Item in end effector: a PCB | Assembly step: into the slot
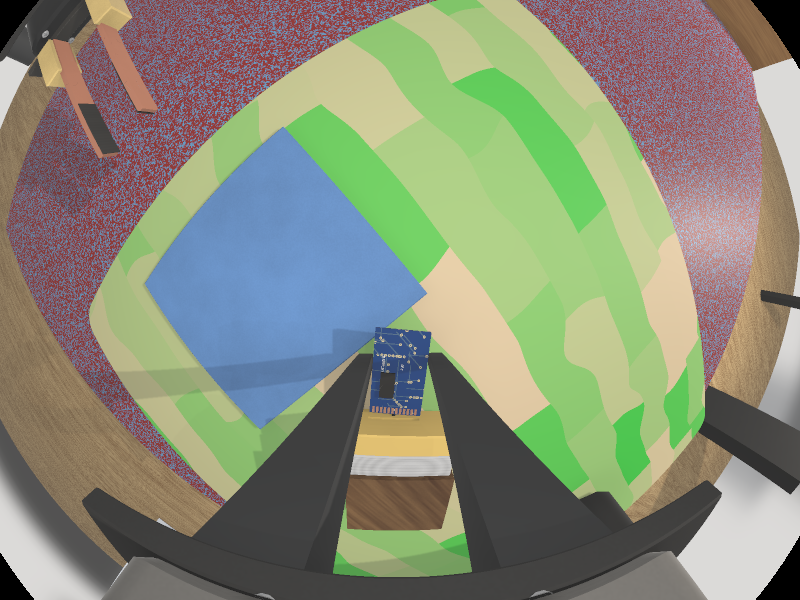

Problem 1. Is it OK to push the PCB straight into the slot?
Not yet. Turn the PCB 3° counterclockwise, as seen from its back end. Then push it straight in.
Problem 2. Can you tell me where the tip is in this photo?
(394, 413)
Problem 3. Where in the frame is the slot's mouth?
(393, 418)
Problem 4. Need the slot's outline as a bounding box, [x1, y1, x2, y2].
[367, 416, 419, 420]
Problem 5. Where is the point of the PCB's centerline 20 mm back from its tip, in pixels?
(398, 380)
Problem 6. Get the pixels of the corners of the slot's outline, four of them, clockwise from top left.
(367, 416), (419, 418), (419, 420), (367, 418)
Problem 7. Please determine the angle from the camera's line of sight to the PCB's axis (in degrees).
59°
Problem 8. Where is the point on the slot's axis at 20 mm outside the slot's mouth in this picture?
(396, 385)
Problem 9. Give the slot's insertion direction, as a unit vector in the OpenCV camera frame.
[-0.07, 0.99, 0.15]
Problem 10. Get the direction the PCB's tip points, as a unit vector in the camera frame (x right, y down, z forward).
[-0.09, 0.98, 0.17]
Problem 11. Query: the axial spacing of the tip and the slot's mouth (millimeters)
3.4 mm
